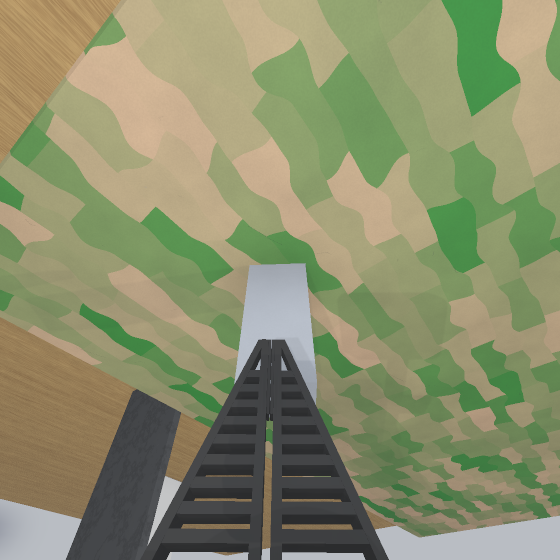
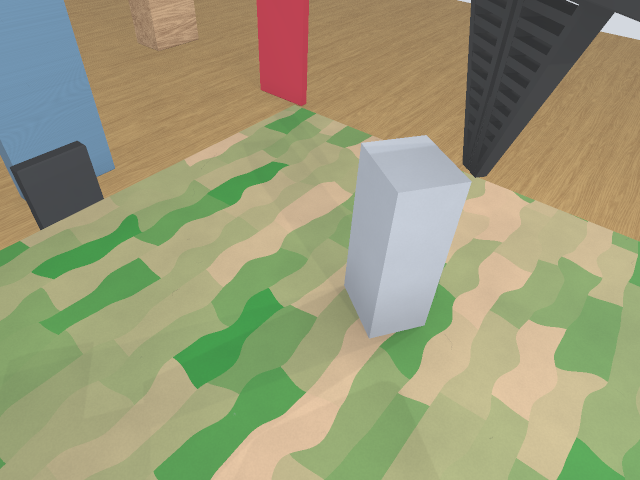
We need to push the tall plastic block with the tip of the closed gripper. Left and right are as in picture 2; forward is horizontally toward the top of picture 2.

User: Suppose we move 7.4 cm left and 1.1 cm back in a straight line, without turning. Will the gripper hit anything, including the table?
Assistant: Yes.
